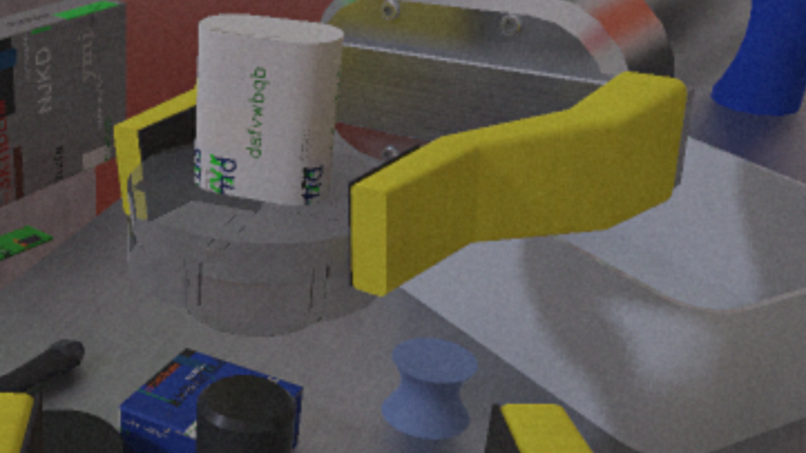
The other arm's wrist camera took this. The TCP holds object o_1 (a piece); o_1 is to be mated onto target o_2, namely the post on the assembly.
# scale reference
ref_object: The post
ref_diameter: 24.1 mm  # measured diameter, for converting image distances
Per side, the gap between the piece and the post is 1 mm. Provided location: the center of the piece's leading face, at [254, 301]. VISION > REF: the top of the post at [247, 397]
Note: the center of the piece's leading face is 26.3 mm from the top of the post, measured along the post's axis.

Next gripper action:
It's lined up and straight, so push it straight on.
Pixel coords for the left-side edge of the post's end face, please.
[205, 394]
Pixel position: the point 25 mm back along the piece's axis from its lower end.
[260, 200]
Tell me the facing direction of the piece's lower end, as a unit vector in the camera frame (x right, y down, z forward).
[-0.01, 0.86, 0.52]
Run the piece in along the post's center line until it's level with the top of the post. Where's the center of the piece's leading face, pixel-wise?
[247, 397]
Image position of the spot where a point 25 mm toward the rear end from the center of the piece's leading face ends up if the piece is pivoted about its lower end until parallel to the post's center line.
[260, 201]
